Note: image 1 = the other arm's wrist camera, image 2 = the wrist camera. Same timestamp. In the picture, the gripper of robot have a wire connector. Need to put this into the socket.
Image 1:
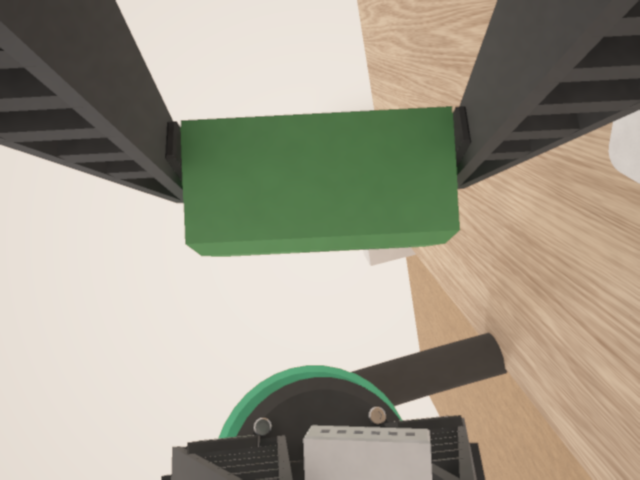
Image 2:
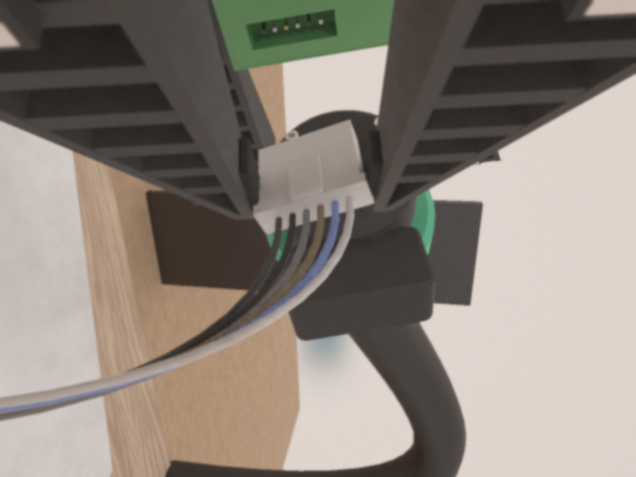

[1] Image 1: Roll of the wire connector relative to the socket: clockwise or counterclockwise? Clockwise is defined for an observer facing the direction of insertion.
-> Counterclockwise
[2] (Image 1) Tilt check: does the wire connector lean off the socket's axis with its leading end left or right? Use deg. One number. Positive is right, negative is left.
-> 1
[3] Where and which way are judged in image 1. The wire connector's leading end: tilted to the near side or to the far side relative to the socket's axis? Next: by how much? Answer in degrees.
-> 0°
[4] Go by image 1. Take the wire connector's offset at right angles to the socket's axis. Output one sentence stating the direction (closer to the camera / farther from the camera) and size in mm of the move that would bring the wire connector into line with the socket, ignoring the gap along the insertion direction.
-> Move it 8.9 mm farther from the camera.
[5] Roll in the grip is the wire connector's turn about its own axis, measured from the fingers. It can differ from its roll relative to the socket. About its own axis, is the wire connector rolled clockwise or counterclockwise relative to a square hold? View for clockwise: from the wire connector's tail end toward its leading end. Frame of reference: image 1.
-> Counterclockwise
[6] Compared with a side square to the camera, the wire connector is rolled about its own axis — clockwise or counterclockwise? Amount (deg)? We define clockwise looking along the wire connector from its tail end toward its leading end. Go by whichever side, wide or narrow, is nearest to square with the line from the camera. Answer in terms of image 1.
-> Counterclockwise, 7°
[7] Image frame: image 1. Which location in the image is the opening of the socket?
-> [357, 249]
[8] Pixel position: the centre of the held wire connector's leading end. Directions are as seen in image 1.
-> [366, 432]
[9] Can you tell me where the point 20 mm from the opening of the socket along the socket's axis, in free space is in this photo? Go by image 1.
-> [364, 369]
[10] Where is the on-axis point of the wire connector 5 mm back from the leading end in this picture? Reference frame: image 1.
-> [368, 467]
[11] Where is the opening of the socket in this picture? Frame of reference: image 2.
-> [292, 30]
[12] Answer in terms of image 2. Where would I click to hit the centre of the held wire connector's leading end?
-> [308, 144]
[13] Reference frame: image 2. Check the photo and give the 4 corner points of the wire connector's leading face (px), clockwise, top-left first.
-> [259, 149], [349, 118], [357, 139], [269, 167]
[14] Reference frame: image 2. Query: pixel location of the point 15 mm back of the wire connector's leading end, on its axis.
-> [312, 200]
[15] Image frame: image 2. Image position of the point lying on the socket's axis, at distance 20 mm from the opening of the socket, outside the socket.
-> [294, 82]
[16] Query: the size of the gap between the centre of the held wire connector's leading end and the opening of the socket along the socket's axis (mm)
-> 27.2 mm
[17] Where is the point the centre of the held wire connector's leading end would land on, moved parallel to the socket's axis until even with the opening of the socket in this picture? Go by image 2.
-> [302, 67]
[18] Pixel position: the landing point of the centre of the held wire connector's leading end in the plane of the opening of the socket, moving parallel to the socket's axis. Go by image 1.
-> [356, 247]
